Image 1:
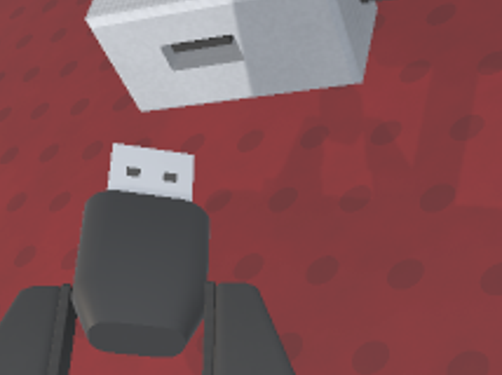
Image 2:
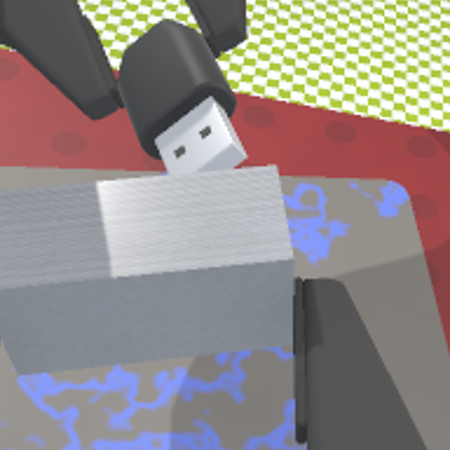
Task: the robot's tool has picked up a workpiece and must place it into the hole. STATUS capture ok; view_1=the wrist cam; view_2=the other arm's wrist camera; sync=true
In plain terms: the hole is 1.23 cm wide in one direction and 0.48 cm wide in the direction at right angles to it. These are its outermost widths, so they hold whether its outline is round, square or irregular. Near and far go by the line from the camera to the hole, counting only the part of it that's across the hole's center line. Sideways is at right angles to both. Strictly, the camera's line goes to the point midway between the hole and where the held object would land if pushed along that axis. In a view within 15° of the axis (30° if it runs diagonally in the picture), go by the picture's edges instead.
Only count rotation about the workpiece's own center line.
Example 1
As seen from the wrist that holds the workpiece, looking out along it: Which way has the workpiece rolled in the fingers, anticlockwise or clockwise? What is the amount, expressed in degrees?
12° clockwise
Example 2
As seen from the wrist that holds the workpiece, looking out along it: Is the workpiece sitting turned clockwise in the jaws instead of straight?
Yes
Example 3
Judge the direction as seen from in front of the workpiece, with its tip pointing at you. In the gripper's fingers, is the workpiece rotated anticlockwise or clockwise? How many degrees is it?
12° anticlockwise
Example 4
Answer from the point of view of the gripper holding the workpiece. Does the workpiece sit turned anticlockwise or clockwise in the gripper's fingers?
Clockwise
